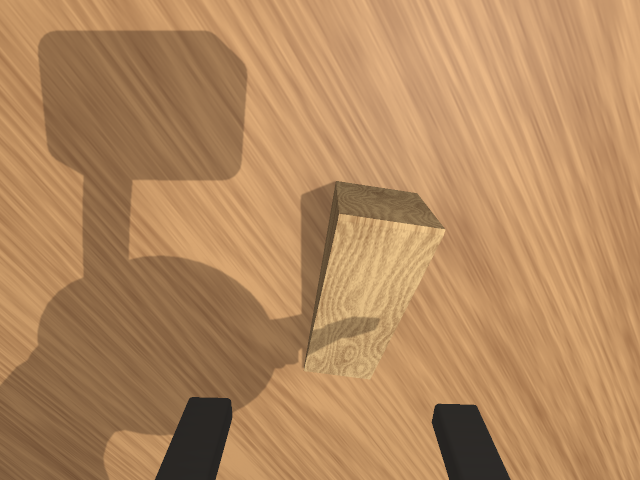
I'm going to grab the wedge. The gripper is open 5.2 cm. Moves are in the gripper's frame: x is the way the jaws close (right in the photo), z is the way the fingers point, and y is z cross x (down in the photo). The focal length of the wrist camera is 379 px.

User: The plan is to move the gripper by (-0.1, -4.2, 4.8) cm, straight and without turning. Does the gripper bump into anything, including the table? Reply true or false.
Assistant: true

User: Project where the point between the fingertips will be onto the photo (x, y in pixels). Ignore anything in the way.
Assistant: (331, 201)

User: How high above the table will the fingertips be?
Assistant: 2.6 cm
